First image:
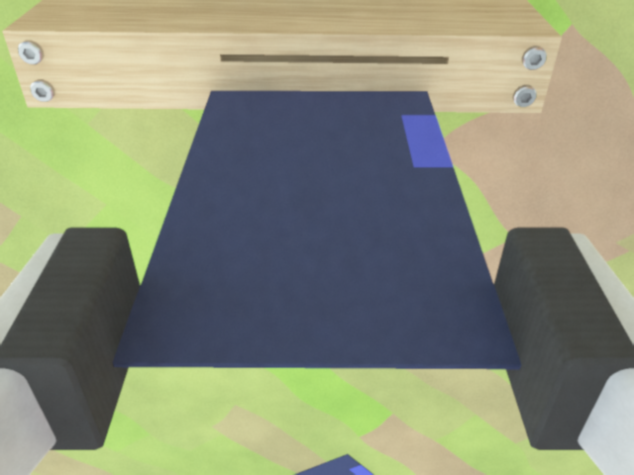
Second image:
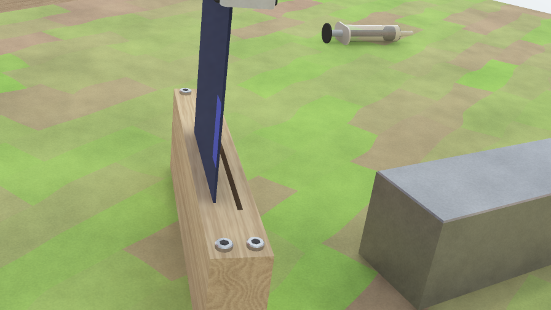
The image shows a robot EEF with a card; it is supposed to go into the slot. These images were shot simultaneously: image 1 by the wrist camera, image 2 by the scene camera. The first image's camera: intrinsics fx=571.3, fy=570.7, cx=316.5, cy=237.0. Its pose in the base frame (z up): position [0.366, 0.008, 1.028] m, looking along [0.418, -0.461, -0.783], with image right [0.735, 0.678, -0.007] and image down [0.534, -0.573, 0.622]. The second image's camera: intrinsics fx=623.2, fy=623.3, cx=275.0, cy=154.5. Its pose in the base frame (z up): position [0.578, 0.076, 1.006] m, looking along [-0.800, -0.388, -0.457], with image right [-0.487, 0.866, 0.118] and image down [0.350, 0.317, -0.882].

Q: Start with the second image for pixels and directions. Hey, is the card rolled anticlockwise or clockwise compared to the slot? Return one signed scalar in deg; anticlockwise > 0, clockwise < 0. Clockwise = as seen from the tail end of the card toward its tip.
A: 1
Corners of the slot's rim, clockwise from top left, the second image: x=215, y=136, x=219, y=136, x=242, y=209, x=237, y=209
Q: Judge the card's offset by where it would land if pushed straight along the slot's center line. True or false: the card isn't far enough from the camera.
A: False
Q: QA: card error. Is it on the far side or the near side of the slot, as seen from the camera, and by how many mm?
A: Far side, 2.0 mm
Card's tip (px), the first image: x=319, y=92
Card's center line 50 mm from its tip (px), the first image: x=318, y=208
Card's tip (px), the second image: x=203, y=164
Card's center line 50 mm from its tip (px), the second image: x=213, y=34
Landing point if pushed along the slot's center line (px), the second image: x=203, y=164
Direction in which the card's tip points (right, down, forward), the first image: [0.01, -0.62, 0.78]
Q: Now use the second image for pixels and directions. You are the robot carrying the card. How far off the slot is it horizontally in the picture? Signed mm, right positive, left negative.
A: -8.9 mm
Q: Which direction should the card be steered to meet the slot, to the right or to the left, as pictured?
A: It should be steered to the right.
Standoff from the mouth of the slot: 0.2 mm
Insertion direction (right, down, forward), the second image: [-0.12, 0.88, 0.46]
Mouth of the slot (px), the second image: x=227, y=169
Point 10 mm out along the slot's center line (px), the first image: x=335, y=75
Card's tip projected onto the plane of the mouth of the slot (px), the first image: x=319, y=91
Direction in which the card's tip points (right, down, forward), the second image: [-0.12, 0.88, 0.46]
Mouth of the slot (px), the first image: x=334, y=59
